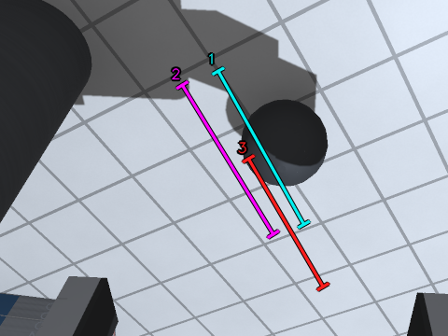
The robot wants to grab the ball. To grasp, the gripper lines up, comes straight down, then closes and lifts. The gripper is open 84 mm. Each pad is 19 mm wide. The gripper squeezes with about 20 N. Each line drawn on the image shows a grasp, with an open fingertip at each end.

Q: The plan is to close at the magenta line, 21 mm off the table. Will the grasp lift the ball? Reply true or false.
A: false
